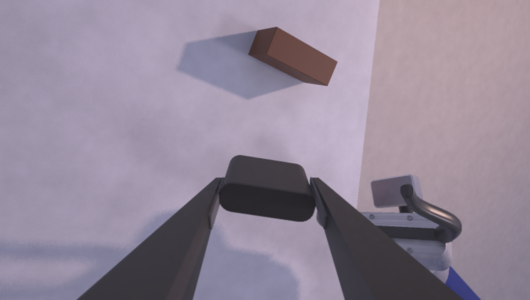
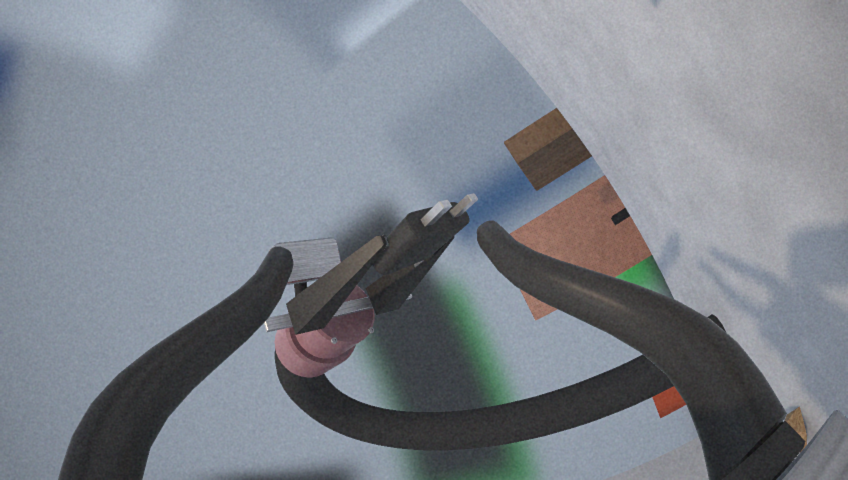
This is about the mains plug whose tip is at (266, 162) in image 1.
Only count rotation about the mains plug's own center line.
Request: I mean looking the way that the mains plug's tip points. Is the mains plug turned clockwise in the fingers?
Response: Yes
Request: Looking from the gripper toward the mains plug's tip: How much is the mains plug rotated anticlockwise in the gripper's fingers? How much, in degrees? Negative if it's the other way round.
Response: -9
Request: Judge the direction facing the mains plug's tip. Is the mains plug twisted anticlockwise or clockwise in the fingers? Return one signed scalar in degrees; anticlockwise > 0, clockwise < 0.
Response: 9
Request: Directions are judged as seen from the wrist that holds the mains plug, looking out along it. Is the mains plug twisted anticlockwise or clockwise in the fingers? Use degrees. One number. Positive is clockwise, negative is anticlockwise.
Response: 9
